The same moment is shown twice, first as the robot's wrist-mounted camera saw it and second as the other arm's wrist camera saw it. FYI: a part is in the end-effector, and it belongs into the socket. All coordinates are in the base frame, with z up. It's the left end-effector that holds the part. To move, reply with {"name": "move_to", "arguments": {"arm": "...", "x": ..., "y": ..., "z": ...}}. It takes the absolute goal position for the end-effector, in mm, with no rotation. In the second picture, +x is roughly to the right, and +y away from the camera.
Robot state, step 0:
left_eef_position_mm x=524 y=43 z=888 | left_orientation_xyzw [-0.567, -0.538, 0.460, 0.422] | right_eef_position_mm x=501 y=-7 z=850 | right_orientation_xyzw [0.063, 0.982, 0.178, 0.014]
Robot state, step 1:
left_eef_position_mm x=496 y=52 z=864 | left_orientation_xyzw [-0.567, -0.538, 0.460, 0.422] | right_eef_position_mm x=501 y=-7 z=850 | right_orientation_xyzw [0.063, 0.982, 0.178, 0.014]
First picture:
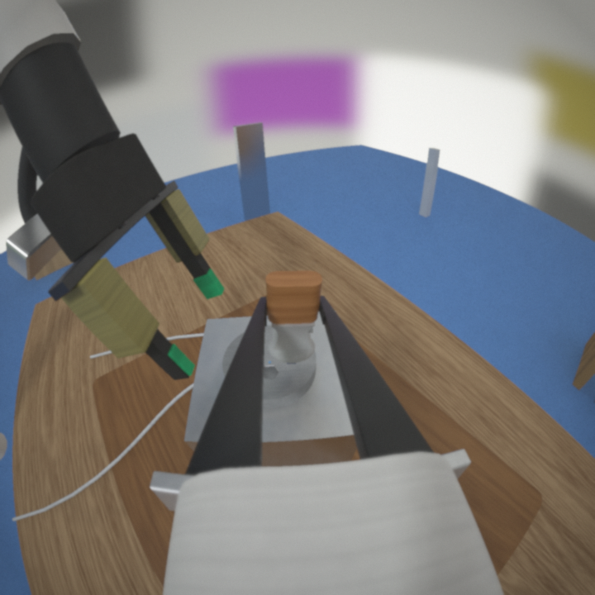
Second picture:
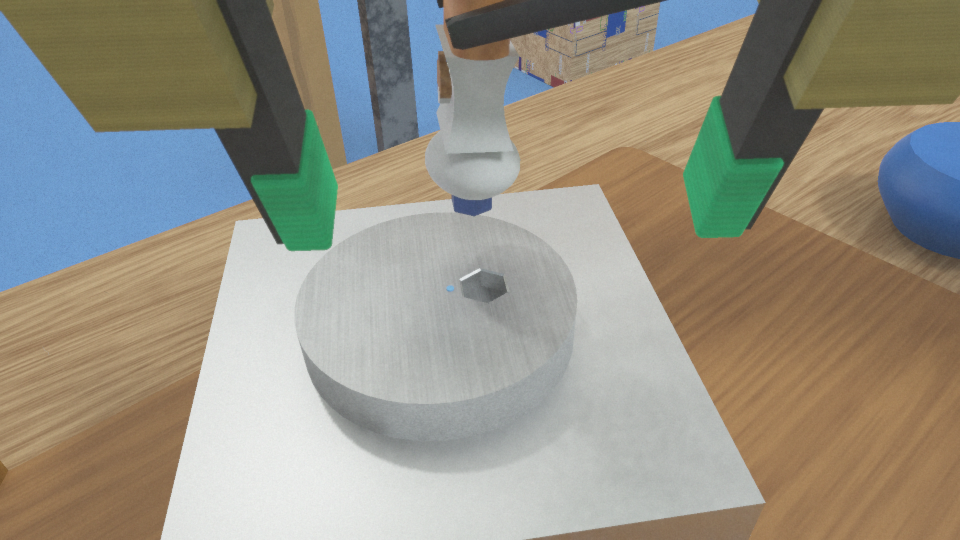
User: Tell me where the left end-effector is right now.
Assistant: x=496 y=52 z=864
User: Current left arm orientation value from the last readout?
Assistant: [-0.567, -0.538, 0.460, 0.422]
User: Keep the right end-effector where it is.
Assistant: {"name": "move_to", "arguments": {"arm": "right", "x": 501, "y": -7, "z": 850}}
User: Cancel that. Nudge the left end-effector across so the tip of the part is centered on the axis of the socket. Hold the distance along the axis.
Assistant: {"name": "move_to", "arguments": {"arm": "left", "x": 497, "y": 35, "z": 864}}
